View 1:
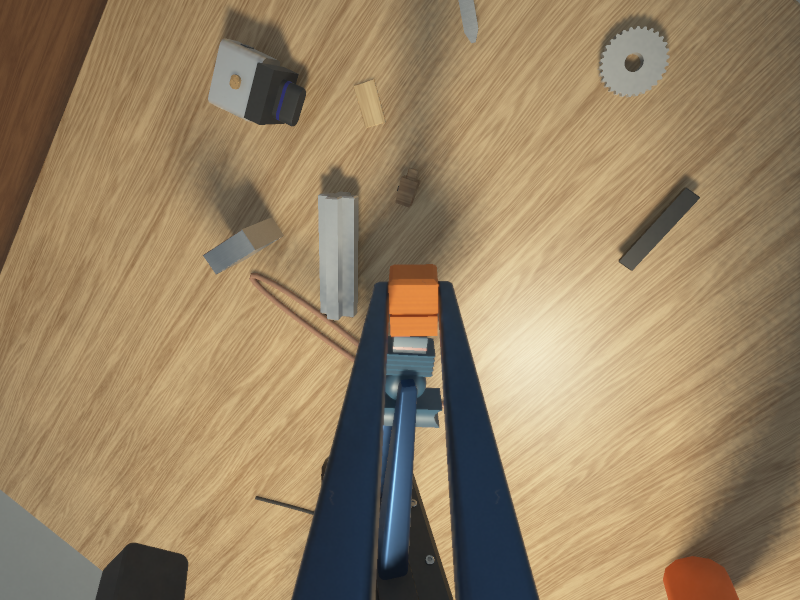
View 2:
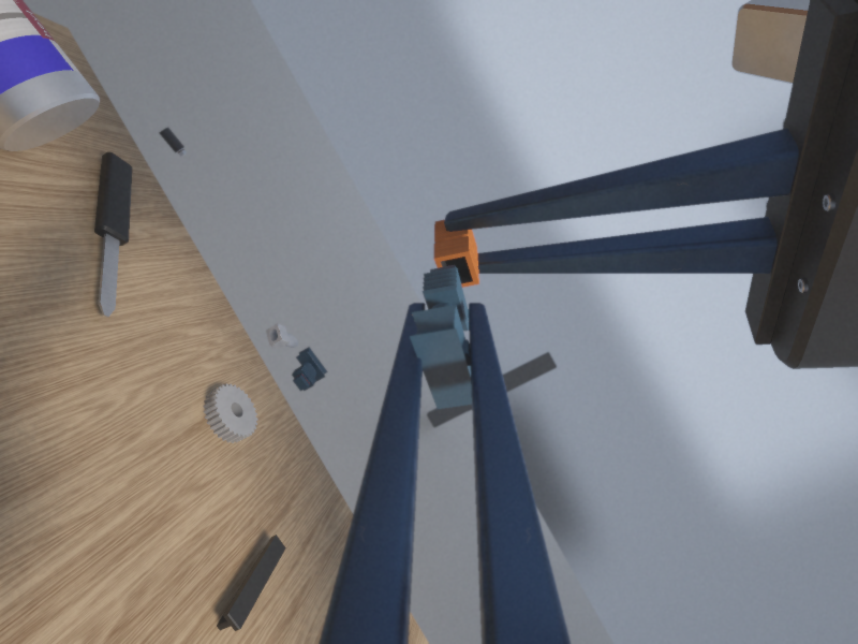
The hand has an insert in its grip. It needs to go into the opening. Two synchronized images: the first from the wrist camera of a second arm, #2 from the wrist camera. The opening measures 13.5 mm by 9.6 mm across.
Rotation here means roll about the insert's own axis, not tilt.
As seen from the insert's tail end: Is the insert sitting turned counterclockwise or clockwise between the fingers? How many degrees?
13° counterclockwise
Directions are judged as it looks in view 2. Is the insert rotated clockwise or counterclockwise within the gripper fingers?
Counterclockwise
